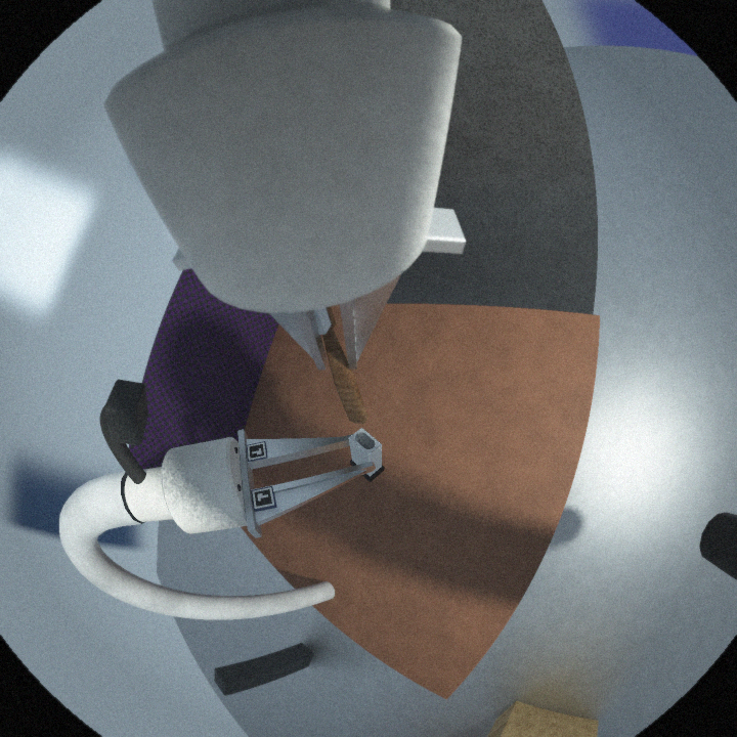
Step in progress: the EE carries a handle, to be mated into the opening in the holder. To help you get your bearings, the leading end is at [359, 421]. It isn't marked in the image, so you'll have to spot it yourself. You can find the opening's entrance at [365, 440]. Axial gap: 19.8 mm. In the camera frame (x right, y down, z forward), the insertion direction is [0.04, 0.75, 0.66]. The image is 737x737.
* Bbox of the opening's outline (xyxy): [355, 432, 375, 449]
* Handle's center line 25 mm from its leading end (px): [350, 397]
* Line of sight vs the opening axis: 34°
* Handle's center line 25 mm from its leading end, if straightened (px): [357, 398]
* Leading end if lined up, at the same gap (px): [363, 425]
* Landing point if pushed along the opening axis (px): [361, 437]
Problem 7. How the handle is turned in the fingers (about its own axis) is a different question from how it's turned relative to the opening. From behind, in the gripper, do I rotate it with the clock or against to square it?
against
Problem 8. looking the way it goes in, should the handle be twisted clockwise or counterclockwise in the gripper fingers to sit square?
counterclockwise
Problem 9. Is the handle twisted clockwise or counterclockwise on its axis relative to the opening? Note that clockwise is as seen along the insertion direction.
Counterclockwise
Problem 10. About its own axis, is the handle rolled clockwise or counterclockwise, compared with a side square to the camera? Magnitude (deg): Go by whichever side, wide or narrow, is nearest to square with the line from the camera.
29° clockwise
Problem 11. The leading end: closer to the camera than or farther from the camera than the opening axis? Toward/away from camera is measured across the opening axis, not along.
Farther
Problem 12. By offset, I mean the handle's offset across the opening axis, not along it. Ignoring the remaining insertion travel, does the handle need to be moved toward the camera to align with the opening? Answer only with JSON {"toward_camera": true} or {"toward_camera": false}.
{"toward_camera": true}
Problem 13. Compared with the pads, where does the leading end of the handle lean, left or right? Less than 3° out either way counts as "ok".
Right
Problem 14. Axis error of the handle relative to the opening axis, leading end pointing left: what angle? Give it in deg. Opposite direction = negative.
-10
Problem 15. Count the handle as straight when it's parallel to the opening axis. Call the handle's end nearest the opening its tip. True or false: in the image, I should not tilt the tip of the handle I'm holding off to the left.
False
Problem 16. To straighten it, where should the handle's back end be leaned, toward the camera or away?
It should be leaned toward the camera.
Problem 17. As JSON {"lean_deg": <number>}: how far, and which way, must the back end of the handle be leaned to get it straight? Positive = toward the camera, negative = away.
{"lean_deg": 3}
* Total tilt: 10°
